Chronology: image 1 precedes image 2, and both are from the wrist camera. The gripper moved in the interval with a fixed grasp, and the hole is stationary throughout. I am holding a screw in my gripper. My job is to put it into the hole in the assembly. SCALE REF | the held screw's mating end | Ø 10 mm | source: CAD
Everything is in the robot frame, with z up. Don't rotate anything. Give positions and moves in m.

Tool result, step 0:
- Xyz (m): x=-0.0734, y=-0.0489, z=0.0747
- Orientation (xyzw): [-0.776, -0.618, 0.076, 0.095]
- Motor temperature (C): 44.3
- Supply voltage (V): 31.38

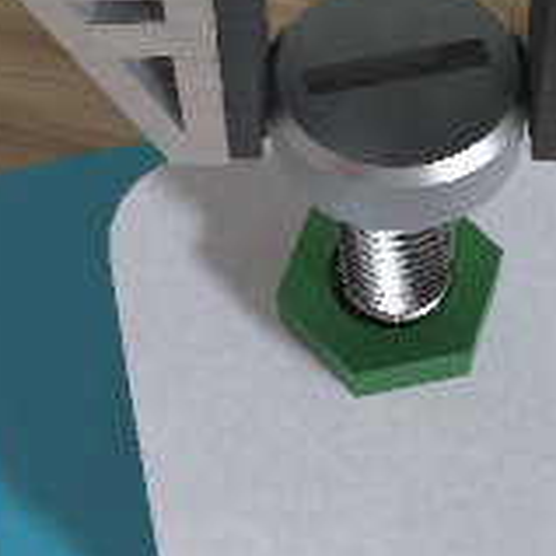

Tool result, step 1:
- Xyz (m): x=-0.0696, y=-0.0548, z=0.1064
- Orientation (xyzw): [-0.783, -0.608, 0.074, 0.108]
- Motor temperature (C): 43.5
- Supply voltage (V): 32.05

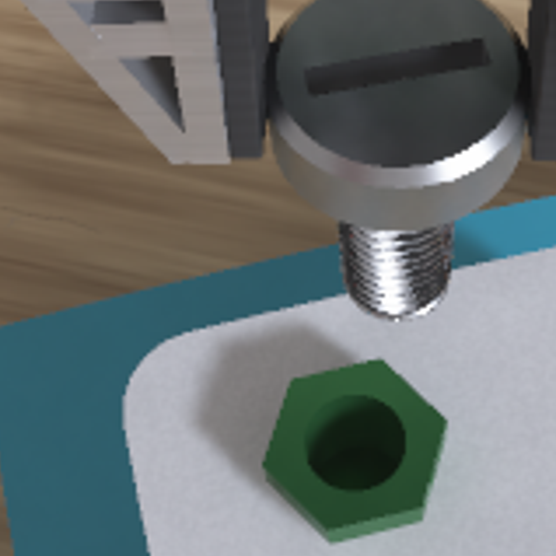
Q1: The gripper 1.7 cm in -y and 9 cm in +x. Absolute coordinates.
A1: x=0.0204, y=-0.0718, z=0.1064

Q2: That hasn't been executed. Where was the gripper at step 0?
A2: x=-0.0734, y=-0.0489, z=0.0747
